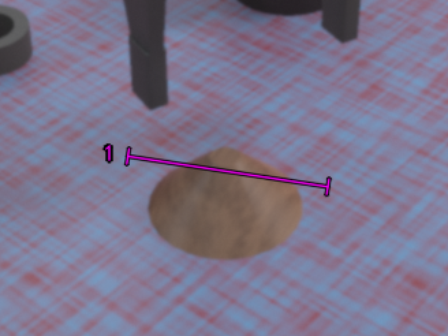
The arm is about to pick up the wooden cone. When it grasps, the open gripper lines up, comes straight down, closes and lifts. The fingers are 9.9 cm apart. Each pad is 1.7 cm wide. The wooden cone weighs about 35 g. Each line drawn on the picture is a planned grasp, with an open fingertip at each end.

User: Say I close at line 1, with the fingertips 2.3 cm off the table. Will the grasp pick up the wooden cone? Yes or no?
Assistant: No
